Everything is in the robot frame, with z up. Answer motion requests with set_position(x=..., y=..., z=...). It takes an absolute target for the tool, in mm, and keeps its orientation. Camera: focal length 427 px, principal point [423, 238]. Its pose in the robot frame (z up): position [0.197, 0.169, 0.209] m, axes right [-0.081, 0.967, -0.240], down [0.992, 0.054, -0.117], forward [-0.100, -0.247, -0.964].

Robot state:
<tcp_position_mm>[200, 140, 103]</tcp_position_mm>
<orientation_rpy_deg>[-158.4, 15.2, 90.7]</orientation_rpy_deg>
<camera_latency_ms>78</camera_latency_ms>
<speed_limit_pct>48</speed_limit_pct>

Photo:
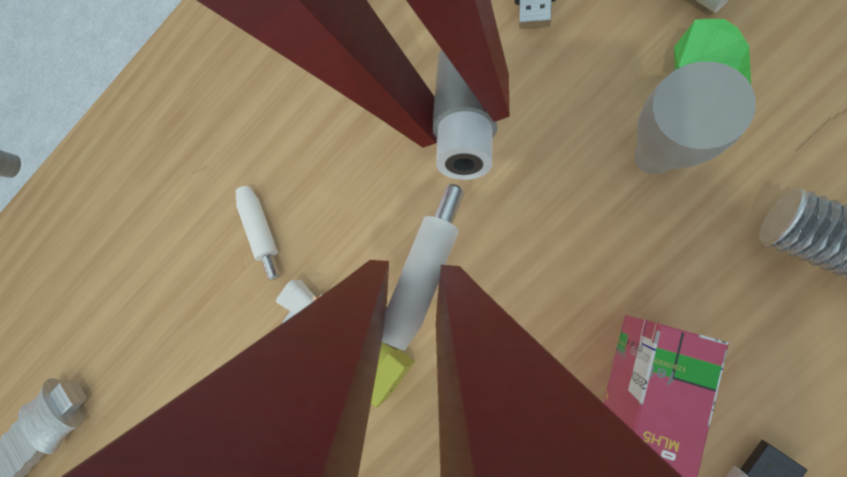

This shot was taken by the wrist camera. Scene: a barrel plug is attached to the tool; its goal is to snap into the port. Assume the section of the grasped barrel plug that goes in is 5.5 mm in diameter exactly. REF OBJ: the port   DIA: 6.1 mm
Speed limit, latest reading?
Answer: 48%
